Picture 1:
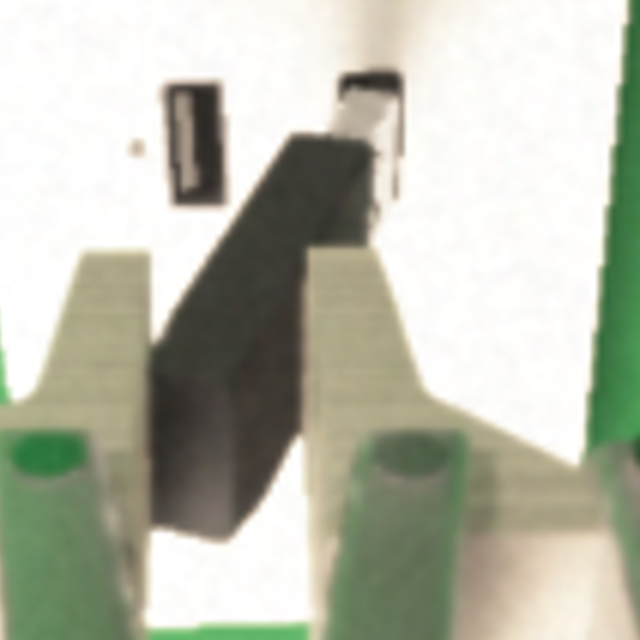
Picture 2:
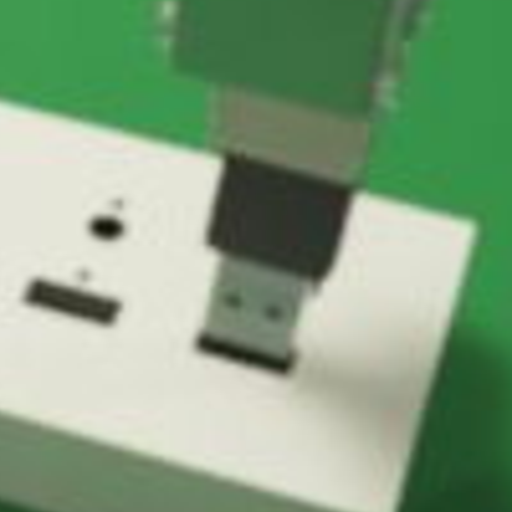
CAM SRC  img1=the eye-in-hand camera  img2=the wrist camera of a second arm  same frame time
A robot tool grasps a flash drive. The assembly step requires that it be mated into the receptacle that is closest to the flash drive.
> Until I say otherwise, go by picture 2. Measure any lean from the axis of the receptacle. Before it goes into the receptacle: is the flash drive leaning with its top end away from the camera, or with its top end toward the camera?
away

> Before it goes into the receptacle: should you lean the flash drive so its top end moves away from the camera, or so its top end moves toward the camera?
toward

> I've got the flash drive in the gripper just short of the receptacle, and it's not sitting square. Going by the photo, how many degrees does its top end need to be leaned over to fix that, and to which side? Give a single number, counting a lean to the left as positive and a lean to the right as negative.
2.9°

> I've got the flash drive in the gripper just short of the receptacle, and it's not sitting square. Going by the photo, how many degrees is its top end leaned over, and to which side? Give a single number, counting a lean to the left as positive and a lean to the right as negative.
-2.9°
